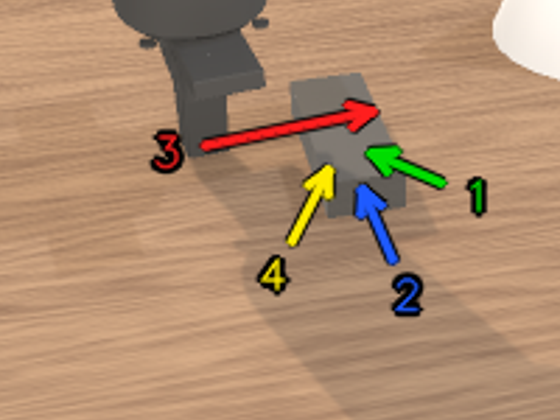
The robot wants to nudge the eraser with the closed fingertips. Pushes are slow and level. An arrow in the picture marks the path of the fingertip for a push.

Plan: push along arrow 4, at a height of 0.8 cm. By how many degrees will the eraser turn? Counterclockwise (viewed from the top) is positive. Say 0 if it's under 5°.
16
